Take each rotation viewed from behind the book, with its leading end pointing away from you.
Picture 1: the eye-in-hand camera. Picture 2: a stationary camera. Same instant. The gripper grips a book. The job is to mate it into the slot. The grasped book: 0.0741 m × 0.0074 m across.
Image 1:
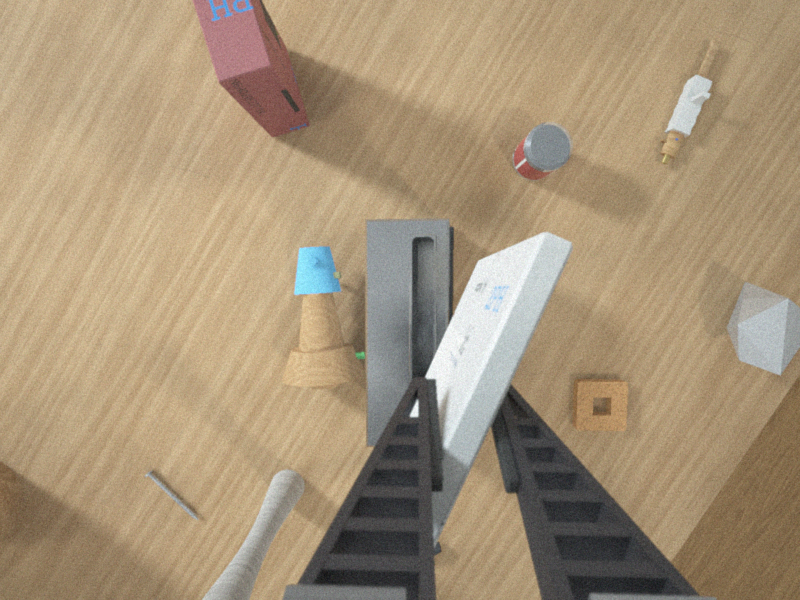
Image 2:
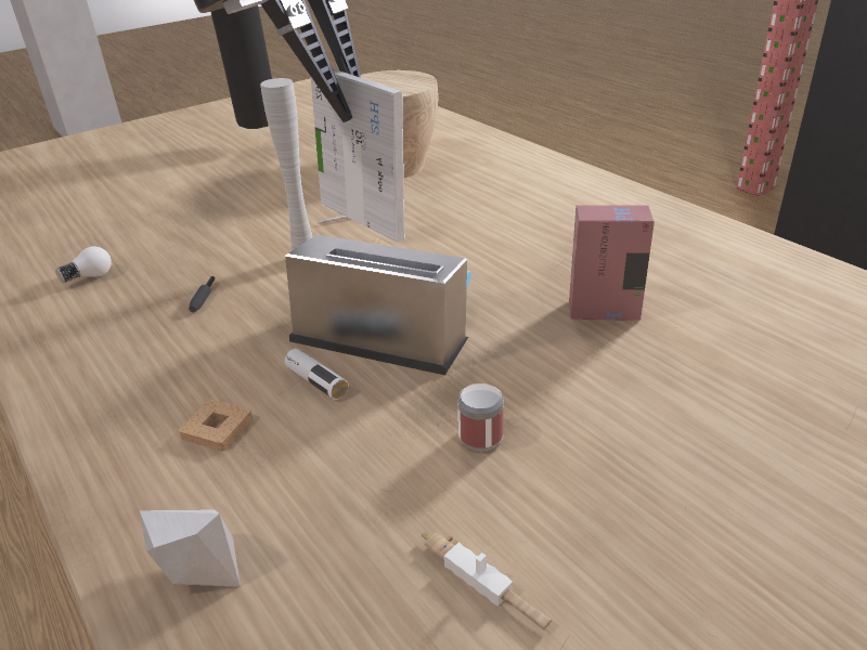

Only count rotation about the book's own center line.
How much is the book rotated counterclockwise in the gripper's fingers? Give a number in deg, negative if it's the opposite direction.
-24
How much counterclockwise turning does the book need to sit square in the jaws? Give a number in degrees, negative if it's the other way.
24
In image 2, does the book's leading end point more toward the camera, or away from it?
away
